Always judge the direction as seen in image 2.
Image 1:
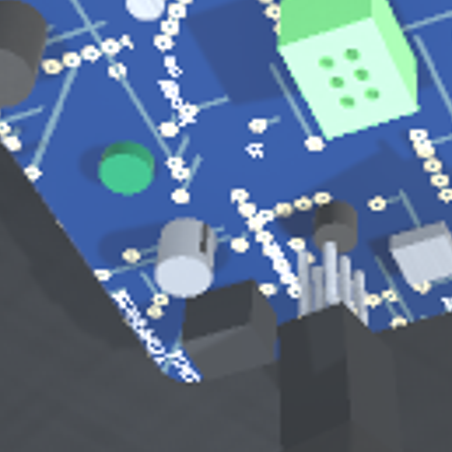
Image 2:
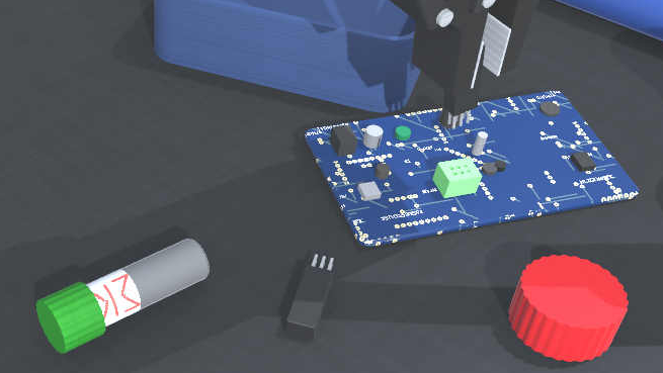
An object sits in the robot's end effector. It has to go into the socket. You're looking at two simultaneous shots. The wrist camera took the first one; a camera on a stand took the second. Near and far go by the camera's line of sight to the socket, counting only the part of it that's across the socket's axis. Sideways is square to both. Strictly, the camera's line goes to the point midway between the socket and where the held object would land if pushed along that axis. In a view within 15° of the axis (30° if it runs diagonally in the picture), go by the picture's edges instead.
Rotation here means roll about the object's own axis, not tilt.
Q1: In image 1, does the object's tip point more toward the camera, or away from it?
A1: Away

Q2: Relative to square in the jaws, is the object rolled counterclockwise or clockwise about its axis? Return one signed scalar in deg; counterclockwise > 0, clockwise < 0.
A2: -9
